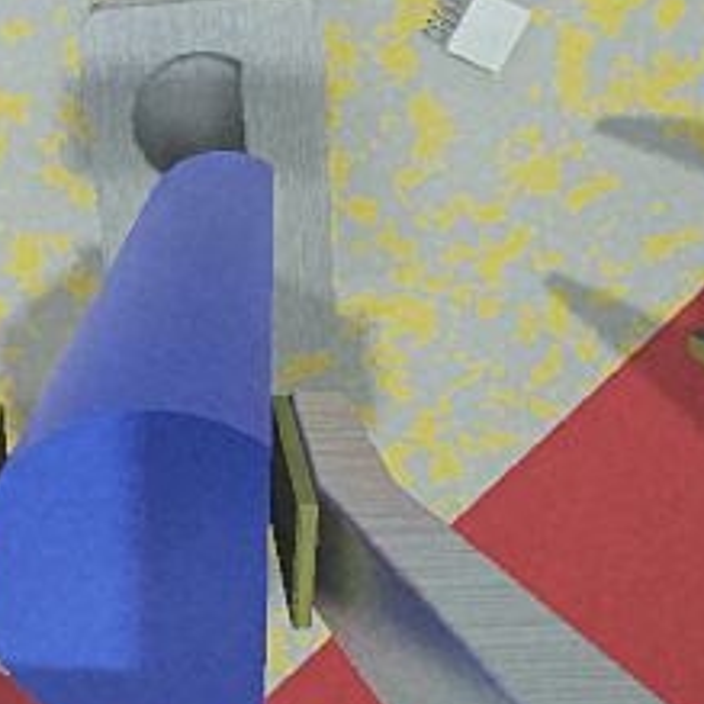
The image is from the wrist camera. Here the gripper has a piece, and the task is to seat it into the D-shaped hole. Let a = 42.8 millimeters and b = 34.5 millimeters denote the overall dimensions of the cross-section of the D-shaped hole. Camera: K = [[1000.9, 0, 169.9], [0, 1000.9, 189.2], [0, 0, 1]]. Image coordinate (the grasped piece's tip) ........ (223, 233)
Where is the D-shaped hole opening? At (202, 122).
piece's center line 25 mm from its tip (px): (217, 265)
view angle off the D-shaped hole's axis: 18 deg
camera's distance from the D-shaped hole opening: 30.7 cm
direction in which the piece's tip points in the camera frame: [0.10, -0.22, 0.97]
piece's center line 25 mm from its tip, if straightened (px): (235, 282)
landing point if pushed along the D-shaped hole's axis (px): (198, 122)
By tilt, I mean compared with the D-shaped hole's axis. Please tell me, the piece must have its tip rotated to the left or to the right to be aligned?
To the left.
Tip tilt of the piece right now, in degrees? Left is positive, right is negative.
-6°
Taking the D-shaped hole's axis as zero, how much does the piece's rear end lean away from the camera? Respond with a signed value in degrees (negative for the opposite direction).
-10
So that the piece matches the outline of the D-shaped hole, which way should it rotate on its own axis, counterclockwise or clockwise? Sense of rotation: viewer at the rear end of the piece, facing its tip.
counterclockwise
